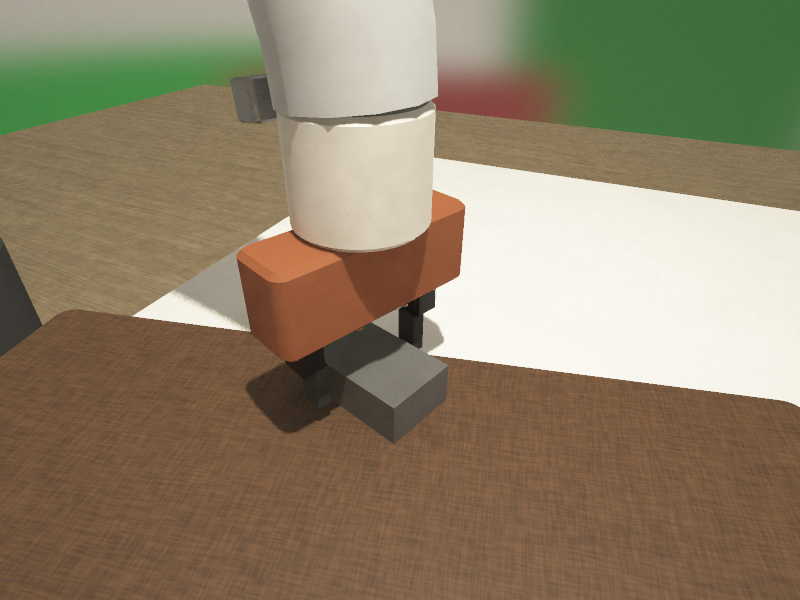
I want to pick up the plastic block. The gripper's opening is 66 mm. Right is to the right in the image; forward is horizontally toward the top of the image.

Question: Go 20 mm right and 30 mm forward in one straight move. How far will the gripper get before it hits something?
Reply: About 9 mm
